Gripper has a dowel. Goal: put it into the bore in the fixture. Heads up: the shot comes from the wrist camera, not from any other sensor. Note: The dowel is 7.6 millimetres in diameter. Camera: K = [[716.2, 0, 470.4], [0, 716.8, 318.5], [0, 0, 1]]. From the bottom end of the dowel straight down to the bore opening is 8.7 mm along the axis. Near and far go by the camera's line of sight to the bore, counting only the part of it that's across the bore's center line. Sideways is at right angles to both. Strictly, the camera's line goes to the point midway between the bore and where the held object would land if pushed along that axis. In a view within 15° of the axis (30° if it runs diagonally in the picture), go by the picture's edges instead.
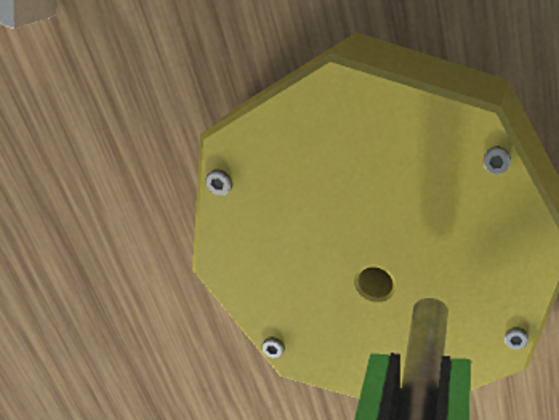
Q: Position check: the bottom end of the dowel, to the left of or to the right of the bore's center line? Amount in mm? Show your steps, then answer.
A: Leading end at (430, 311), bore at (374, 284)
Gap along the axis ≈ 8.7 mm
Pushed straight in, it lands at (437, 290)
Its miss has a component of 60.3 px right
Scale that way ≈ 4.52 px/mm
Offset = 60.3 / 4.52 = 13.3 mm
Final answer: 13.3 mm right

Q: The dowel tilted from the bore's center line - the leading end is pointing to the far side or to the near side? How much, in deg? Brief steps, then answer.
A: If it were straight, the dowel would be seen about 34° from end-on
It's seen about 45° from end-on
Its back end leans 45 - 34 = 11° to the far side, so its leading end points to the near side
Final answer: 11° to the near side

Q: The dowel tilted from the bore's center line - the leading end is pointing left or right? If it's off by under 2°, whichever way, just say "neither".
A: left
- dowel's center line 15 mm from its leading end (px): (423, 364)
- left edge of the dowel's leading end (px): (413, 306)
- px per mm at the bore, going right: 4.5
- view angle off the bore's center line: 33°
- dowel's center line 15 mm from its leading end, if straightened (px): (418, 351)
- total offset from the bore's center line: 14.1 mm
